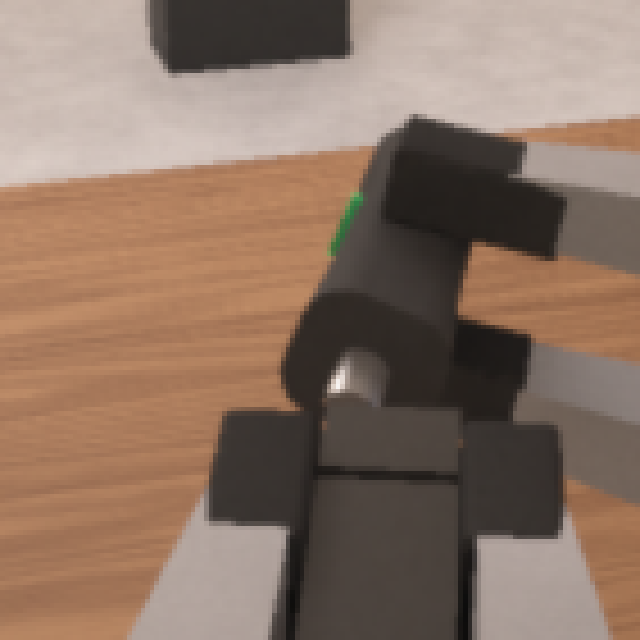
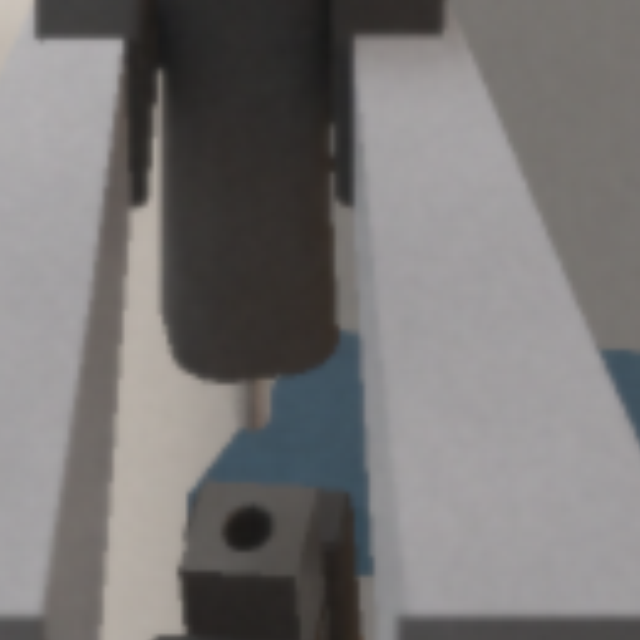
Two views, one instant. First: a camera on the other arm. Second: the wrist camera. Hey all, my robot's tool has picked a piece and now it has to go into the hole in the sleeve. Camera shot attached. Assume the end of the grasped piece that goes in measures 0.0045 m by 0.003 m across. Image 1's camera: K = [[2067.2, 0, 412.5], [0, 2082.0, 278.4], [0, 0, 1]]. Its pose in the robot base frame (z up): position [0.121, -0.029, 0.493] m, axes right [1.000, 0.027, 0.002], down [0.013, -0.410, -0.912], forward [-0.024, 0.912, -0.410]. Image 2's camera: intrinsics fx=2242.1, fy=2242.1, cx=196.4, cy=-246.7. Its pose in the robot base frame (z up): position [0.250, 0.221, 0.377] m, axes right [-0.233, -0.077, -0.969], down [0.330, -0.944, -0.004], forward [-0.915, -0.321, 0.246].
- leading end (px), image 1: (350, 408)
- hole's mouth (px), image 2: (248, 527)
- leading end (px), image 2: (249, 411)
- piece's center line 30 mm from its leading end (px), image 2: (243, 69)
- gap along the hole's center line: 7.6 mm
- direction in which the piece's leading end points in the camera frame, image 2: [0.03, 0.91, 0.41]
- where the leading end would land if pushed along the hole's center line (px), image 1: (345, 454)
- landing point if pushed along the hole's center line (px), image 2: (257, 496)
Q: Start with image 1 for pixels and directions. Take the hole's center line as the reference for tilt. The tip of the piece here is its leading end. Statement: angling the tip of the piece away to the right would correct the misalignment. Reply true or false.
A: true
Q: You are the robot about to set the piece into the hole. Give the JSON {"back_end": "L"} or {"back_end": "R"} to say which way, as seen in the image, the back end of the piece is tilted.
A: {"back_end": "R"}
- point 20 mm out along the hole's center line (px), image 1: (399, 342)
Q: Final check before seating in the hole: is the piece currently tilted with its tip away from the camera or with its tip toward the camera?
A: It is tilted with its tip 4° toward the camera.
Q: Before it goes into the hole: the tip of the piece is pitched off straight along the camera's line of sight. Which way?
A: Toward the lens
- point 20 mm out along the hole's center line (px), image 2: (227, 294)
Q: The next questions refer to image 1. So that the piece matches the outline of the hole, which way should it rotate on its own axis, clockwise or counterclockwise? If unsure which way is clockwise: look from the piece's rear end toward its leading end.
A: clockwise
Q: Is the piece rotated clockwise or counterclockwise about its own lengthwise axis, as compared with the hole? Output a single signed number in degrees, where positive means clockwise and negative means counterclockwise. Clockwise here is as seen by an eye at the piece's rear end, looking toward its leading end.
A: -20
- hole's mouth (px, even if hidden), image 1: (391, 456)
